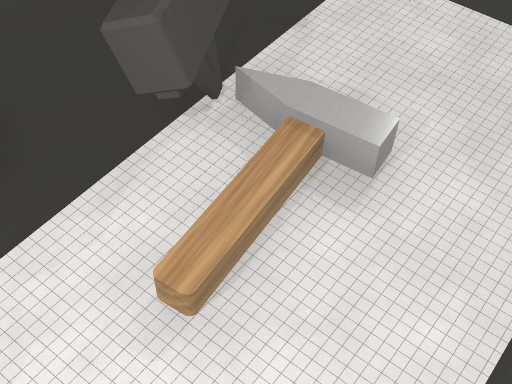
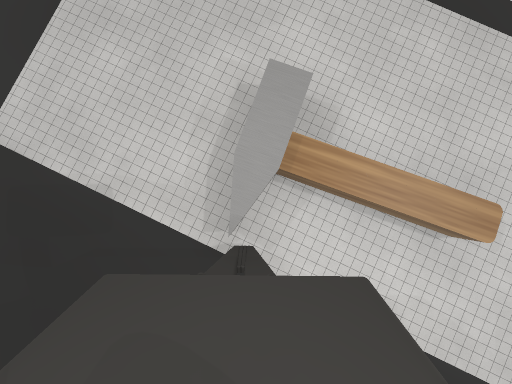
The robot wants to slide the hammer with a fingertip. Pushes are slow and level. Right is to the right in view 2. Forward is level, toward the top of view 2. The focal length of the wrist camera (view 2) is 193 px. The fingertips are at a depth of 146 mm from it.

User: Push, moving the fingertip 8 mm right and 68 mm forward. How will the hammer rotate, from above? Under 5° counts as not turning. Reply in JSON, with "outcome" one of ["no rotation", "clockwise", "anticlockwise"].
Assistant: {"outcome": "clockwise"}

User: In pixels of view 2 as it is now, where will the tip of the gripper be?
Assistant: [254, 158]
